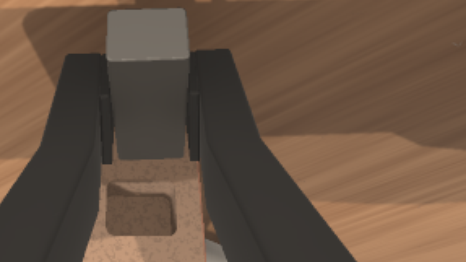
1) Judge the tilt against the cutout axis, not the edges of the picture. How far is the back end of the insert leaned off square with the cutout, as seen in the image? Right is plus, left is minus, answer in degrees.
-6°

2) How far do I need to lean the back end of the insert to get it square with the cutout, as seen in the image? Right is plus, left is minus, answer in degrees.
6°

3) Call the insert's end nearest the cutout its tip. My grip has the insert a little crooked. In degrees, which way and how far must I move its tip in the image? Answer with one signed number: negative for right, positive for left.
6°

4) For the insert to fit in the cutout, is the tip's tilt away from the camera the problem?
Yes

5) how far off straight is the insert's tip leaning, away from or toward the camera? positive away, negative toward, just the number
+4°

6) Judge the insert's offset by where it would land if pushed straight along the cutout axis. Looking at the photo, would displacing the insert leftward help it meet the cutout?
No

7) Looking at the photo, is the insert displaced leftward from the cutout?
Yes

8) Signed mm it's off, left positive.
2.1 mm

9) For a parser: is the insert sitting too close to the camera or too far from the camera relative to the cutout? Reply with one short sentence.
It is too far from the camera.

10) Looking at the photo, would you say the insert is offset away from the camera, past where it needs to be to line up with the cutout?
Yes
